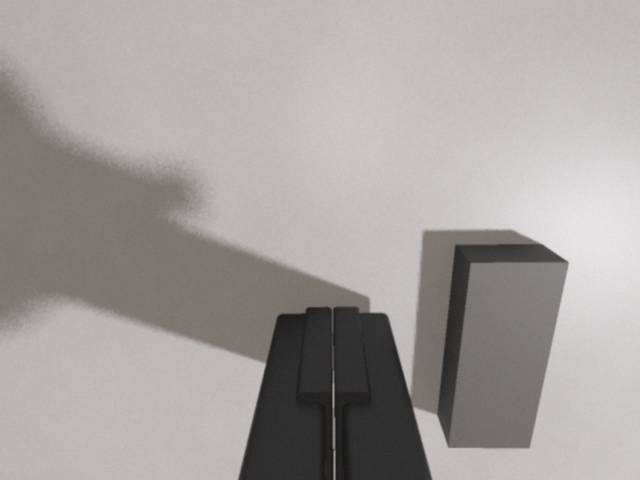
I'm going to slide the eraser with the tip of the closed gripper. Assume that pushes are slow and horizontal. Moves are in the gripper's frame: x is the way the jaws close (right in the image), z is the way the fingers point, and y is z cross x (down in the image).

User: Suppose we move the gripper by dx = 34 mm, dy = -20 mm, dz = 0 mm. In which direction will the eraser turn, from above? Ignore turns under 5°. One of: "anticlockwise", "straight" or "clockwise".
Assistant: clockwise

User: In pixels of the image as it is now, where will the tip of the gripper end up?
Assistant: (481, 270)

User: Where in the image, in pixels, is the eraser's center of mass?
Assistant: (493, 349)

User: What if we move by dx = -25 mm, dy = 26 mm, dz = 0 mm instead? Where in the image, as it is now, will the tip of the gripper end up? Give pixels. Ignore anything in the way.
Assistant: (241, 429)

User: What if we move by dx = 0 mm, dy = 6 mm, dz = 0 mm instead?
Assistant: (333, 369)
